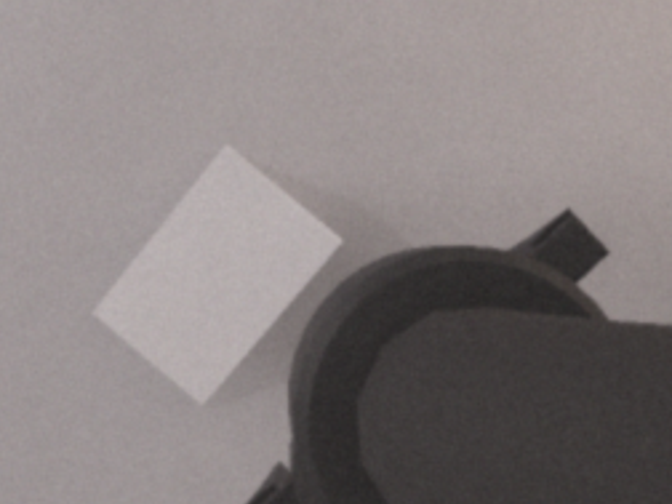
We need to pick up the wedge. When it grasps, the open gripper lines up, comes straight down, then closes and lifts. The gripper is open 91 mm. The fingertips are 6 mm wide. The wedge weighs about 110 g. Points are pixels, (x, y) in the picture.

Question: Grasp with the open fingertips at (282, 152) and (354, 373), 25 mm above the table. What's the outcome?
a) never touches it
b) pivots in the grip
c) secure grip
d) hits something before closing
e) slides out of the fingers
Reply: e
